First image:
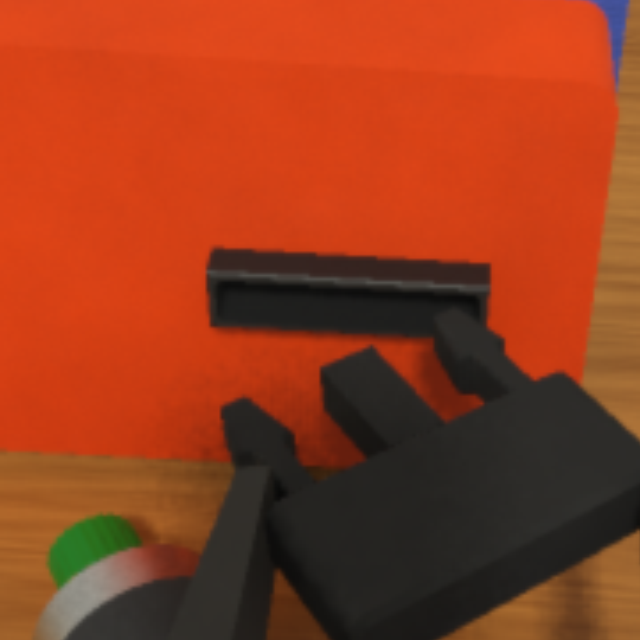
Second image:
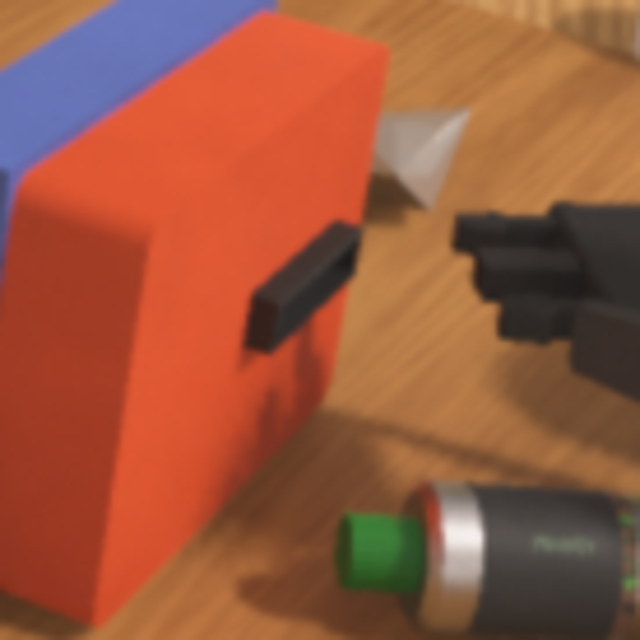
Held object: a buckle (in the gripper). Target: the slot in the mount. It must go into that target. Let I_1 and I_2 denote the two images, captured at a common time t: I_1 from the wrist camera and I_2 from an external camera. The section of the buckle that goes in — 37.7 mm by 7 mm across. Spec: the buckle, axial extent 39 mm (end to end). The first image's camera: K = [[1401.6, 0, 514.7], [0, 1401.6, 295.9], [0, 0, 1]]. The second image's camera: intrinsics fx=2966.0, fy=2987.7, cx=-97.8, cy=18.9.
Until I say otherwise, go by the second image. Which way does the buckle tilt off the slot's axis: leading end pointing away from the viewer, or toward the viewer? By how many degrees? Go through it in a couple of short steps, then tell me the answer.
If it were straight, the buckle would be seen about 77° from end-on
It's seen about 108° from end-on
Its tail end leans 108 - 77 = 31° away from the viewer, so its leading end points toward the viewer
Answer: 31° toward
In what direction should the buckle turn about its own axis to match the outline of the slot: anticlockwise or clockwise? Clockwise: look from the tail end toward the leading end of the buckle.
clockwise
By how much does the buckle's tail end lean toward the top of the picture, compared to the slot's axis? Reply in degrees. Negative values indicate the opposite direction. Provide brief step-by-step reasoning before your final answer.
Leading end at (477, 275)
20 mm back along its center line: (586, 277)
If it were straight, that would be at (586, 310)
The difference has a component of 32.2 px toward the top of the picture
At about 5.72 px/mm, that's 32.2 / 5.72 = 5.6 mm
Its tail end leans asin(5.6 / 20) = 16° that way, so its leading end points toward the bottom of the picture
Answer: +16
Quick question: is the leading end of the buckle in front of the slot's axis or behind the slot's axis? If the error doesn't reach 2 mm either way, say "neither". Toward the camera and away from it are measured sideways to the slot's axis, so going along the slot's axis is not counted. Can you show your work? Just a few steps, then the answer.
The second image: leading end at (477, 275), slot at (319, 290)
The first image: leading end at (345, 375), slot at (348, 308)
Let g be the gap along the axis, d the offset away from the second image's camera, and s the offset downward in the second image
s ≈ -11.2 mm
In the second image it looks 25.5 mm out along the axis: 0.96 g + 0.27 d = 25.5
In the first image it looks 0.9 mm across the axis (right is positive): 0.95 d - 0.32 s = 0.9
Solving: g = 27.4 mm, d = -2.8 mm
Answer: in front
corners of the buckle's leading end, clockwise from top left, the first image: (219, 406), (457, 305), (458, 347), (226, 449)
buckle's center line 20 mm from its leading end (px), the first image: (430, 468)
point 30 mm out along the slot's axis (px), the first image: (327, 453)
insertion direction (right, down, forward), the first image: [0.00, -0.62, 0.78]
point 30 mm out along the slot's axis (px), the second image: (476, 342)
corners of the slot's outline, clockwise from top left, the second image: (282, 308), (361, 236), (354, 274), (276, 347)
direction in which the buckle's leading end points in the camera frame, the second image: [-0.99, -0.03, -0.11]
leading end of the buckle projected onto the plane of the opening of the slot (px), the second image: (334, 229)
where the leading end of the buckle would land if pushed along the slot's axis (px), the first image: (363, 246)
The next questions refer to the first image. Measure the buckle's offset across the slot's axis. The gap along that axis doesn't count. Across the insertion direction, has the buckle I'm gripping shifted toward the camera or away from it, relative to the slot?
It has shifted toward the camera.
